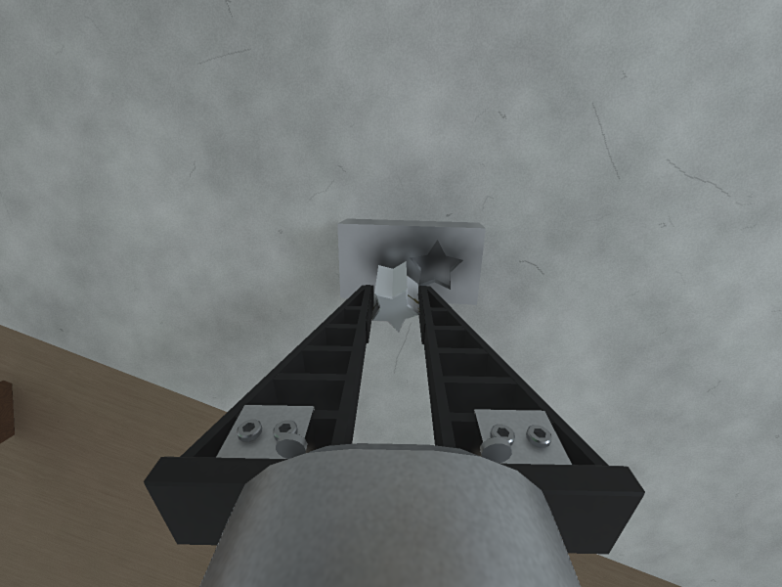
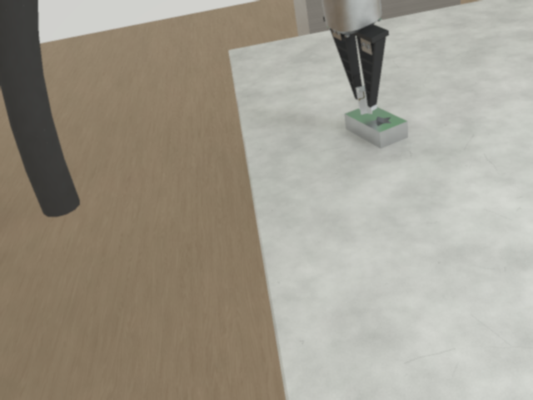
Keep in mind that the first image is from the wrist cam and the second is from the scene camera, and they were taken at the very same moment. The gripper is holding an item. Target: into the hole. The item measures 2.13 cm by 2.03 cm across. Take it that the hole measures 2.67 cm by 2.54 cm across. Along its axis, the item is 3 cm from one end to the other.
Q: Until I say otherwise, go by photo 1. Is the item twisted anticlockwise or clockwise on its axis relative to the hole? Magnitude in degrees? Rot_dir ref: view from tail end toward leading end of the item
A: 26° clockwise

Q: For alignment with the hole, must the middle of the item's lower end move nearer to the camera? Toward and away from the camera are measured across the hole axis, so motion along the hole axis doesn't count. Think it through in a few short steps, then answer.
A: Photo 1: leading end at x=395, y=279, hole at x=435, y=267
Photo 2: leading end at x=367, y=110, hole at x=381, y=120
Let g be the gap along the axis, d the offset away from photo 1's camera, and s the offset to the right in photo 1
s ≈ -19.1 mm
In photo 1 it looks 4.0 mm out along the axis: 0.26 g + 0.94 d + 0.21 s = 4.0
In photo 2 it looks 13.5 mm out along the axis: 0.9 g - 0.22 d - 0.37 s = 13.5
Solving: g = 8.6 mm, d = 6.1 mm
So: Yes

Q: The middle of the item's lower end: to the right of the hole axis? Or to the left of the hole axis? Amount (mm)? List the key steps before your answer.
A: Leading end at x=395, y=279, hole at x=435, y=267
Gap along the axis ≈ 8.7 mm
Pushed straight in, it lands at x=396, y=275
Its miss has a component of 37.8 px to the left
Scale that way ≈ 1.98 px/mm
Offset = 37.8 / 1.98 = 19.1 mm
So: 19.1 mm left

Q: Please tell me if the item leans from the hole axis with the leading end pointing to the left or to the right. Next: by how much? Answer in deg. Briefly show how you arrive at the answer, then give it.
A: Leading end at x=395, y=279
30 mm back along its center line: x=394, y=310
If it were straight, that would be at x=388, y=301
The difference has a component of 6.9 px to the right
At about 2.47 px/mm, that's 6.9 / 2.47 = 2.8 mm
Its tail end leans asin(2.8 / 30) = 5° that way, so its leading end points to the left
So: 5° left

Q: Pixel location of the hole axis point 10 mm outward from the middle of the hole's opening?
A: x=436, y=273

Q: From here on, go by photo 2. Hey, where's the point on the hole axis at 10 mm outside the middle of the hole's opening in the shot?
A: x=381, y=113

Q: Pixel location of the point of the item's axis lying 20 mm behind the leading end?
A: x=365, y=96

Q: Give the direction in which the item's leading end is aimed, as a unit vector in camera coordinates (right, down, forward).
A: [0.24, 0.74, 0.63]

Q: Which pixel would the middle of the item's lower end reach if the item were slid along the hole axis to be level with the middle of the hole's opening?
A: x=368, y=117

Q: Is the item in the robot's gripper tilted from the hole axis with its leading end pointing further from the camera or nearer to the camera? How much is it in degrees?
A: 8° further

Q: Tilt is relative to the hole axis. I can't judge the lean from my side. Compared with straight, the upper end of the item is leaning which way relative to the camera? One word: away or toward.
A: toward

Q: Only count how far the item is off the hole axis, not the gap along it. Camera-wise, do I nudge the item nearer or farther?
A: nearer
